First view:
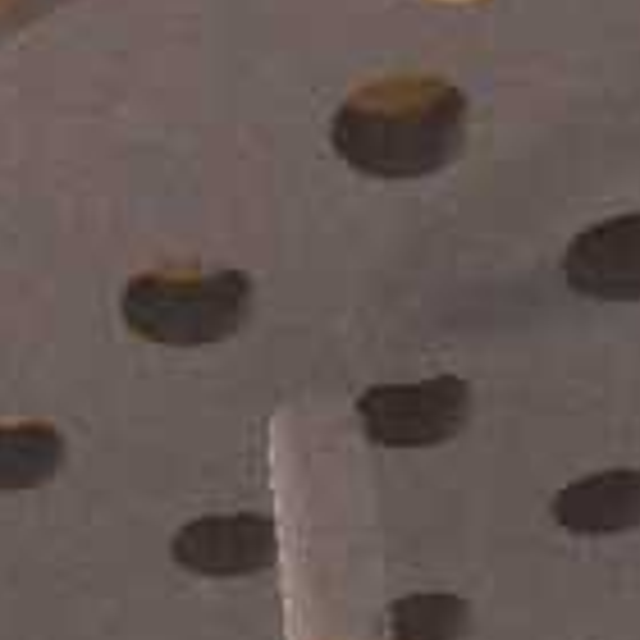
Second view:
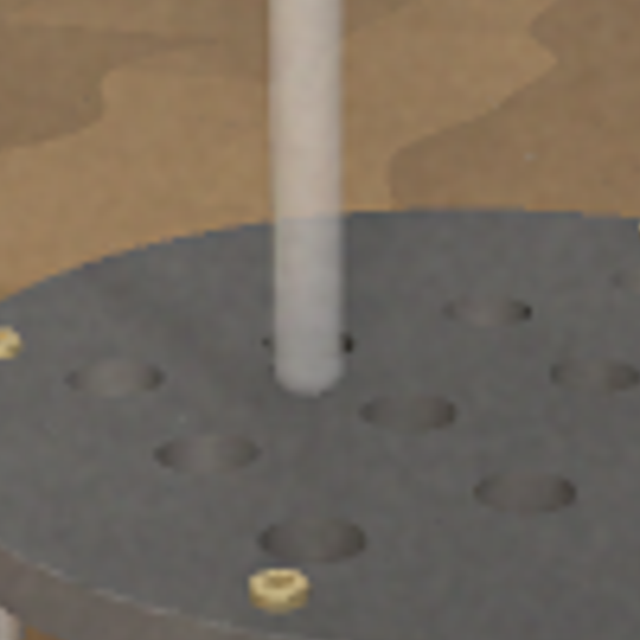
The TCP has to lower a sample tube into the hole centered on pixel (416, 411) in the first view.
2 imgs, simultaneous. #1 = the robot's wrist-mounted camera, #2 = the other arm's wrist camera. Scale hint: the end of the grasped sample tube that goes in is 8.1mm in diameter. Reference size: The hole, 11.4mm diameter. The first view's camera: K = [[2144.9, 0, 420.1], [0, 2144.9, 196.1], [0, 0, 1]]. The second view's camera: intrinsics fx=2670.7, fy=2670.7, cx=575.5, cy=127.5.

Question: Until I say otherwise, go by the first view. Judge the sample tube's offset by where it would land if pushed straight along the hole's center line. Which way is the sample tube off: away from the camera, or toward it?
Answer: toward
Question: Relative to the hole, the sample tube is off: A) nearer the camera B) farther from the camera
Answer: A
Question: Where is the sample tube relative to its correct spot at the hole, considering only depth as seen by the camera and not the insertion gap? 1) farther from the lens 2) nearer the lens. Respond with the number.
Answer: 2
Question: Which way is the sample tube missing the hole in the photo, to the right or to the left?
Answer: It's missing it to the left.
